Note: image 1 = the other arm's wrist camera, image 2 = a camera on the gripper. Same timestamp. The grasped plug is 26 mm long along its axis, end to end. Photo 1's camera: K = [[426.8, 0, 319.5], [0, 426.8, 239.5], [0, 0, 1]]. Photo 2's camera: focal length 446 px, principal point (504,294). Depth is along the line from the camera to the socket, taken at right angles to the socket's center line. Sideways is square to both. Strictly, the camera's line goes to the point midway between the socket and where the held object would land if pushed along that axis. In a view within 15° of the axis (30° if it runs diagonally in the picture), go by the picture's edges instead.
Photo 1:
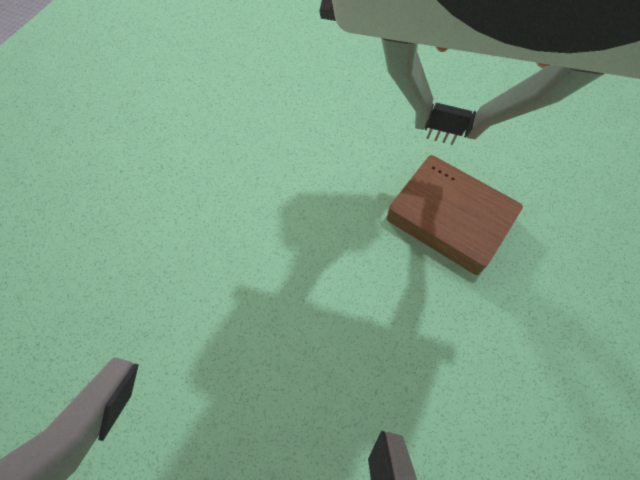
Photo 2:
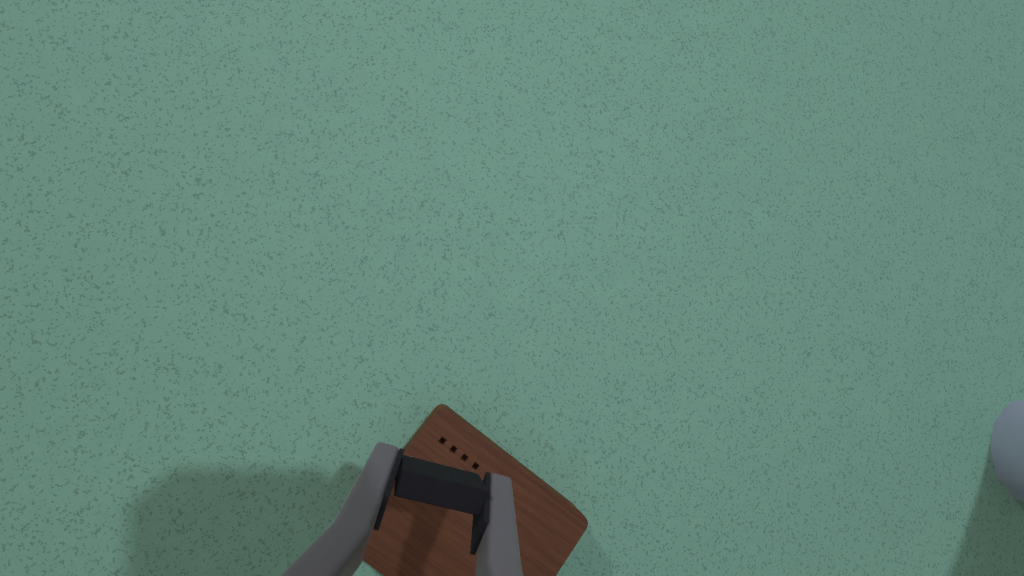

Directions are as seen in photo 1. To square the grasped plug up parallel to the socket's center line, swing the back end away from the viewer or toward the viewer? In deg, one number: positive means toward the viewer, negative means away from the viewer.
1.4
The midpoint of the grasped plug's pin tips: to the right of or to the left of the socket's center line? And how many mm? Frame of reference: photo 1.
10 mm left
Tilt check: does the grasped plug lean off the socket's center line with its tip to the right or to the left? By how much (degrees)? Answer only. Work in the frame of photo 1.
2.1° left
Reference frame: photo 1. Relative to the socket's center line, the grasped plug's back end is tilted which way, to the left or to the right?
Right
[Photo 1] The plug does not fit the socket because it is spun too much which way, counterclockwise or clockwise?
counterclockwise
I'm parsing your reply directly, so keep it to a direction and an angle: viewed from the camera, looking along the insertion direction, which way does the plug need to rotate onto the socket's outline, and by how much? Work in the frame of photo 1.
clockwise 21.3°
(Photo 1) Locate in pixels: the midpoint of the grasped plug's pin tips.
(439,141)
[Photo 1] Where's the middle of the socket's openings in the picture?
(443,173)
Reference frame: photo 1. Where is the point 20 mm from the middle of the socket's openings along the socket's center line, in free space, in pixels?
(451,154)
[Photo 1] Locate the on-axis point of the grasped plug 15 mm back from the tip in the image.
(447,124)
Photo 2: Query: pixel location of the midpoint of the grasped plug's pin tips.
(434,465)
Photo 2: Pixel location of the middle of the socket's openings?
(459,453)
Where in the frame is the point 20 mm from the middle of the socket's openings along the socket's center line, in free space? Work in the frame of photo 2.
(464,469)
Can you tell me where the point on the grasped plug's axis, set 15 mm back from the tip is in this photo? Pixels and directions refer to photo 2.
(438,479)
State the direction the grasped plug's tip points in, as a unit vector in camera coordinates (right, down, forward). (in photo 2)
[-0.22, 0.11, 0.97]
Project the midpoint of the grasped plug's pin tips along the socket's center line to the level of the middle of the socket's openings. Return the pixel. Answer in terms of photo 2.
(432,443)
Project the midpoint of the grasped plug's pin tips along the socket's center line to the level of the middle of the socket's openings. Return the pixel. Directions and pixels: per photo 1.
(428,169)
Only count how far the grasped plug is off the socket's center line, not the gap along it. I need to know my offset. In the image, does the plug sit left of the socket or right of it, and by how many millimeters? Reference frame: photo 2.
Left of it, 10 mm
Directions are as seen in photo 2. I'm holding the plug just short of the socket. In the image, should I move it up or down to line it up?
down
